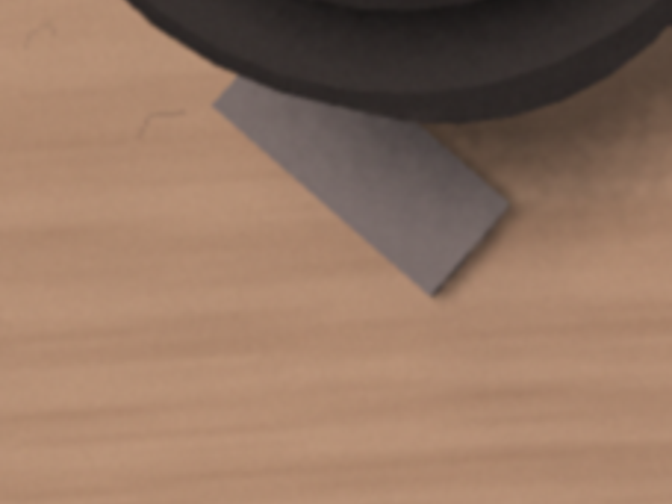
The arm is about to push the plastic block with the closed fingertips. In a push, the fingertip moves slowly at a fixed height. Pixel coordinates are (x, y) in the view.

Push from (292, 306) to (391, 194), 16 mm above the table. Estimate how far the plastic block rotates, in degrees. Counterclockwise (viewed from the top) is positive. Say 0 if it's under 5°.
23
